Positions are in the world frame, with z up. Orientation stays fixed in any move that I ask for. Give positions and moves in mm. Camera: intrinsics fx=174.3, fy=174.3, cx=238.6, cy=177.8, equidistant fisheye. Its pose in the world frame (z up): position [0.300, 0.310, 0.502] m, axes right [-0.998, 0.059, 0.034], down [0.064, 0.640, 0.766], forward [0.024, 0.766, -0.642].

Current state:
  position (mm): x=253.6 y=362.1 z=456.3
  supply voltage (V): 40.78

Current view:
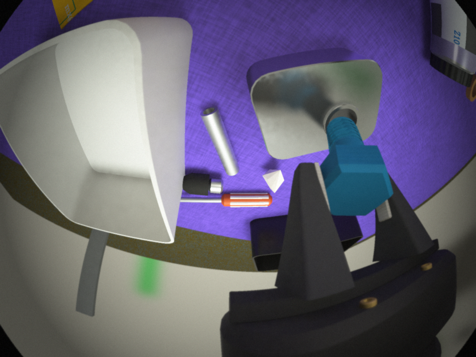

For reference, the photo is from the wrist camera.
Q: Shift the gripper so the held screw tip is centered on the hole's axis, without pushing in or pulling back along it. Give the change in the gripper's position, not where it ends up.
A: x=-2.8 y=-2.4 z=0.0
